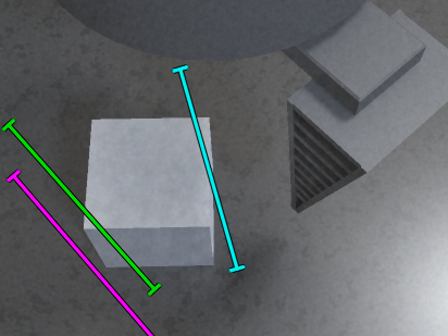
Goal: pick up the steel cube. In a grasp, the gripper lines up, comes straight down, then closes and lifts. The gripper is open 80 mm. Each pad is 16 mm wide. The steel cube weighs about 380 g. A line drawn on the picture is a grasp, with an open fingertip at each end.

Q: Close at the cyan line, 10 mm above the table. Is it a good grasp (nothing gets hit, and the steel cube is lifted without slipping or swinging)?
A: Yes
